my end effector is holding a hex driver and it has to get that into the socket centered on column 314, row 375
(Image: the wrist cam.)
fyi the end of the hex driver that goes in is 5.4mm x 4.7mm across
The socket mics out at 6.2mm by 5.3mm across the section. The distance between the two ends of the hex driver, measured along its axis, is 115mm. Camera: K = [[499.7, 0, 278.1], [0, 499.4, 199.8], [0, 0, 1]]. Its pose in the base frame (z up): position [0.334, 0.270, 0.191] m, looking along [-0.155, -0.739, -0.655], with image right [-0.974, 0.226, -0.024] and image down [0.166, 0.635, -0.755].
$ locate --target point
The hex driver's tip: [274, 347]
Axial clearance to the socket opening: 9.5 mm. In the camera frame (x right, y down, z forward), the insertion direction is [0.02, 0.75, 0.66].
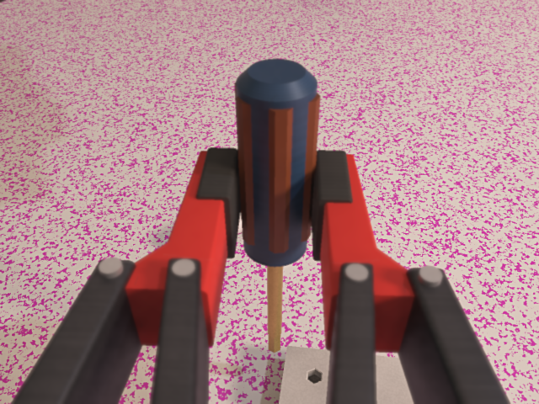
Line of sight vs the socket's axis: 30 degrees
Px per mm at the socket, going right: 2.6

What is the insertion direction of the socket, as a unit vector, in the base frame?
[0.00, 0.00, -1.00]

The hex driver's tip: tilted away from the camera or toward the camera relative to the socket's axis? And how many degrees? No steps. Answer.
Toward, 2 degrees

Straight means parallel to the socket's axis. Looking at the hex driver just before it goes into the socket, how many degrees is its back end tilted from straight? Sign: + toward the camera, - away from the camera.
-2°

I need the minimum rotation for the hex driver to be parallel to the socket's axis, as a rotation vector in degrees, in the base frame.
[-1, 2, 0]

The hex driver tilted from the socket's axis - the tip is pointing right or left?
Left

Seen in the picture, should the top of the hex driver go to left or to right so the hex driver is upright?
left

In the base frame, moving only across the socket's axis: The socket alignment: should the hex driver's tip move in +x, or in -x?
-x
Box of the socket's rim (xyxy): [307, 369, 321, 382]
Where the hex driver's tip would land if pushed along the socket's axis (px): [275, 360]

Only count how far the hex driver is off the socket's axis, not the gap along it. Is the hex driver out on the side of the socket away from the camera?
Yes

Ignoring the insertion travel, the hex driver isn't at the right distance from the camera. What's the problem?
It's too far from the camera.
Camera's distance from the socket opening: 20.7 cm
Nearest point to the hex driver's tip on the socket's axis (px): [314, 362]
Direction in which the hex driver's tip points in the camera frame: [-0.01, 0.77, 0.63]
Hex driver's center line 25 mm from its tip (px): [274, 306]
